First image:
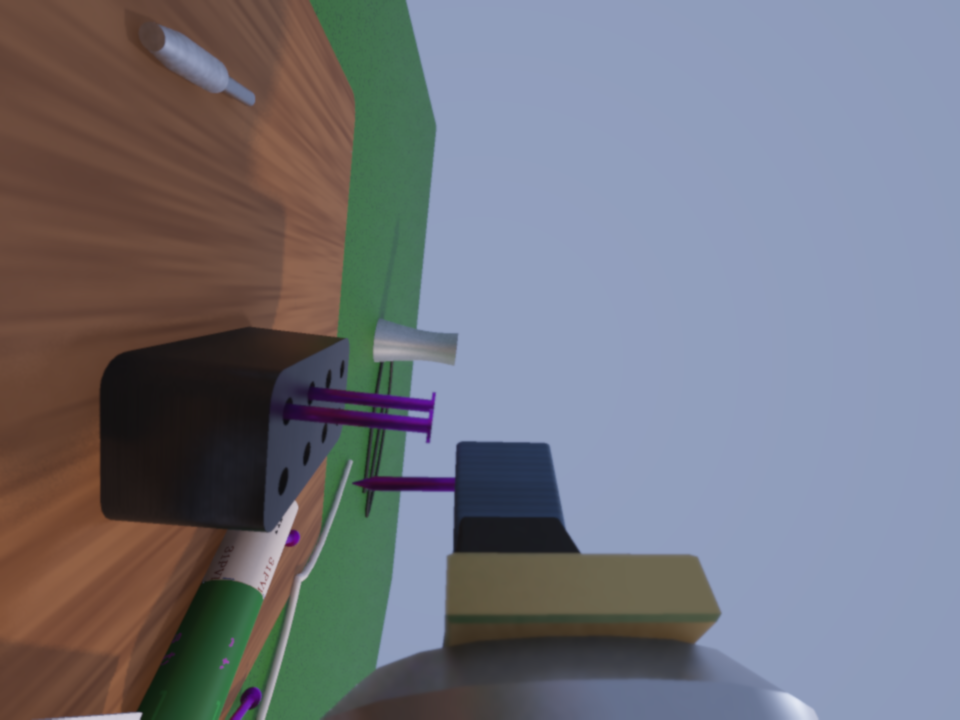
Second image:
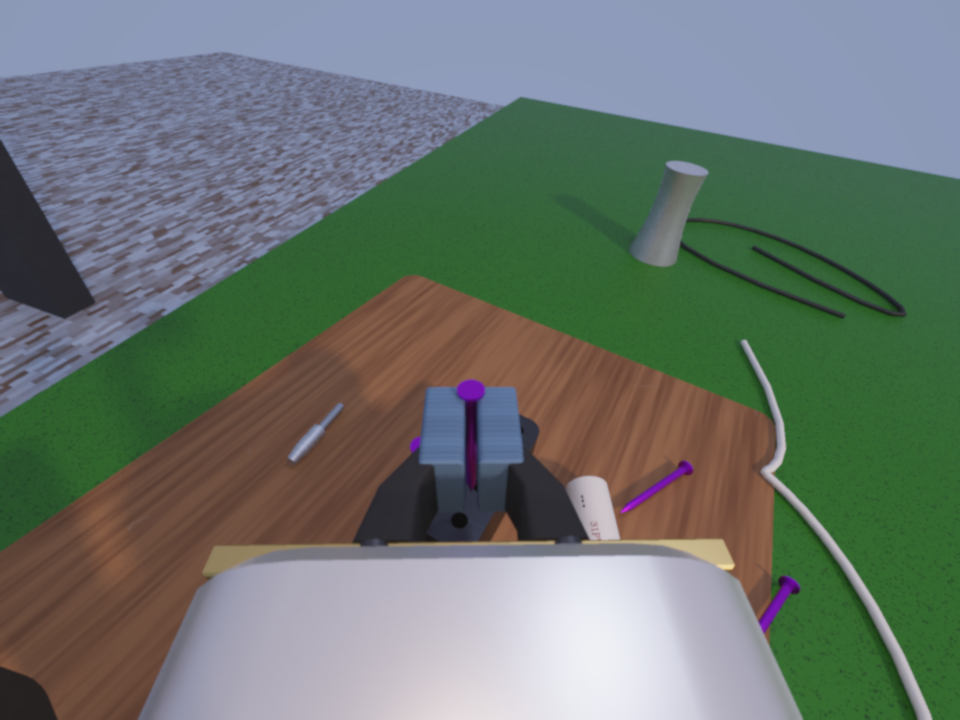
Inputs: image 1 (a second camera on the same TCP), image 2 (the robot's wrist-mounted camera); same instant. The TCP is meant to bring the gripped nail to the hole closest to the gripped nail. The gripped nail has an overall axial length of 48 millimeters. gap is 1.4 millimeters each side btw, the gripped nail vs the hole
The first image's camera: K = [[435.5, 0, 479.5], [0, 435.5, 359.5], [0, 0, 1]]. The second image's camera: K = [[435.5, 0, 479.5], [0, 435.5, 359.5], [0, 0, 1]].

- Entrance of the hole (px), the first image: x=283, y=481
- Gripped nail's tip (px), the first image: x=352, y=483
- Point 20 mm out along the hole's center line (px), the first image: x=374, y=489
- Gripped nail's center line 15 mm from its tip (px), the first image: x=416, y=484
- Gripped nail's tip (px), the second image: x=471, y=490
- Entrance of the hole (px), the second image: x=459, y=520
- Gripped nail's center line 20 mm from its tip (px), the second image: x=471, y=453
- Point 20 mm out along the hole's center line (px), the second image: x=463, y=489
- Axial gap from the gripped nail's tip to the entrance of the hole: 14.3 mm
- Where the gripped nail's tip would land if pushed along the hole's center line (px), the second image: x=467, y=512
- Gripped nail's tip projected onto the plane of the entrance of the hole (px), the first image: x=290, y=477
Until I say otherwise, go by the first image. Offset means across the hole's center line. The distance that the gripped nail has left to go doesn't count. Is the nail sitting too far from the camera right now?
Yes
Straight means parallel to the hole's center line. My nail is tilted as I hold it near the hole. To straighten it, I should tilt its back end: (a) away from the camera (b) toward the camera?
a
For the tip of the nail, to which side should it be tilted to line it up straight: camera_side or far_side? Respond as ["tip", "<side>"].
["tip", "camera_side"]
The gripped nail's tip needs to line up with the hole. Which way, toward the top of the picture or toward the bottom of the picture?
Down
